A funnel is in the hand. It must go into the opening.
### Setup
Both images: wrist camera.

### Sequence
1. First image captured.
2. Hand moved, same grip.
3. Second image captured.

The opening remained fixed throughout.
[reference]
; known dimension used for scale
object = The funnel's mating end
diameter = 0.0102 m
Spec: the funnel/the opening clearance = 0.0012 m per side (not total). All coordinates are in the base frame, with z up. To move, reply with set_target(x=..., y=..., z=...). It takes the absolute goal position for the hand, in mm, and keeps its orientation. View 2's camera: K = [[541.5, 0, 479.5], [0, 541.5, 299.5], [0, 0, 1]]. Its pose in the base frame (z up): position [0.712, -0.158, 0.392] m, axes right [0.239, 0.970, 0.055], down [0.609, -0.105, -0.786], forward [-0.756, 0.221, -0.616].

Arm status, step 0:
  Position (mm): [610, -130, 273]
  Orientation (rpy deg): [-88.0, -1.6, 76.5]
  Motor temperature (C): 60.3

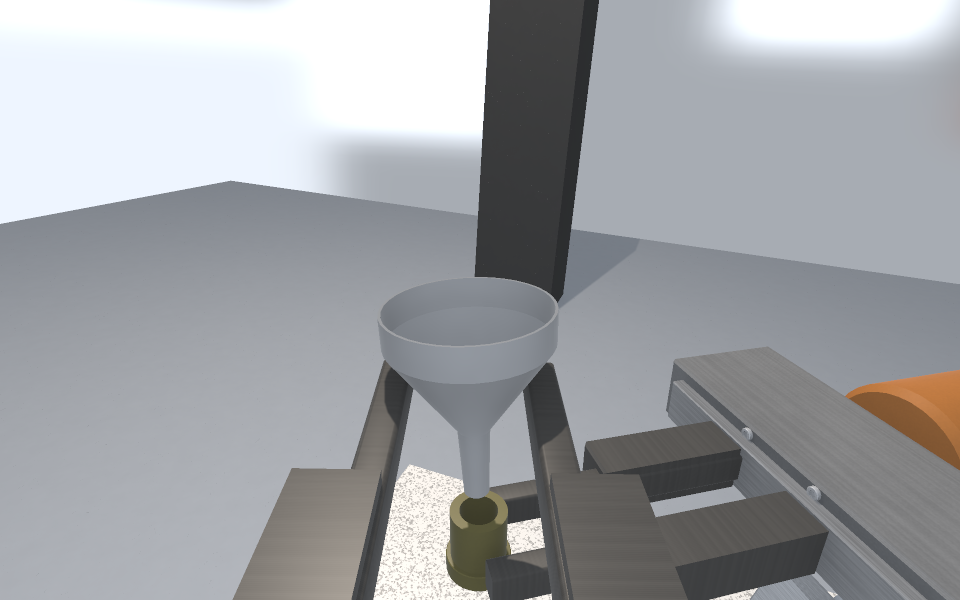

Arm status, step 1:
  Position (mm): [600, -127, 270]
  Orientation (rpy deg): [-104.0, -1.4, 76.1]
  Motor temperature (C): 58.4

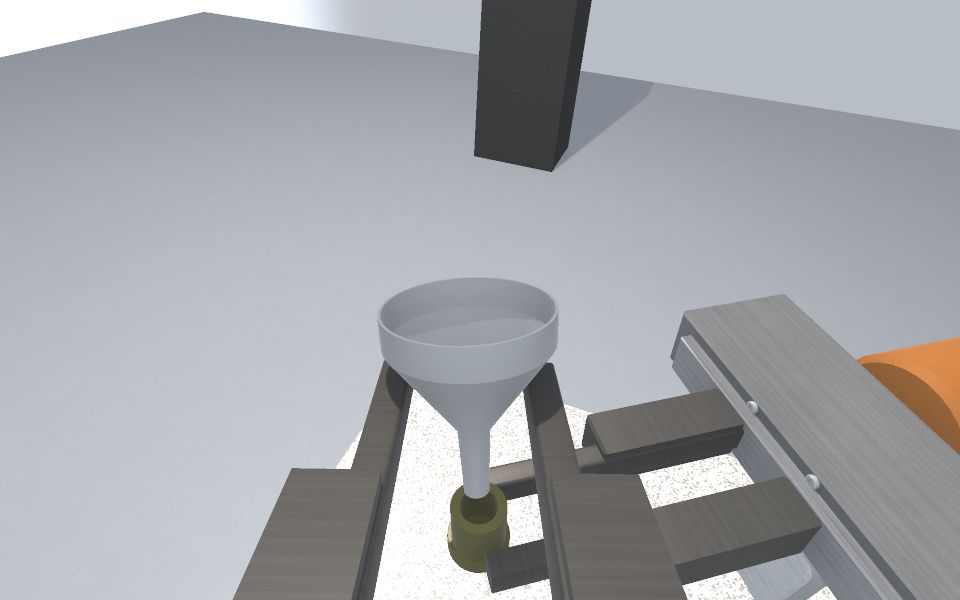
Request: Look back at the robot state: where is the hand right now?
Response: [600, -127, 270]
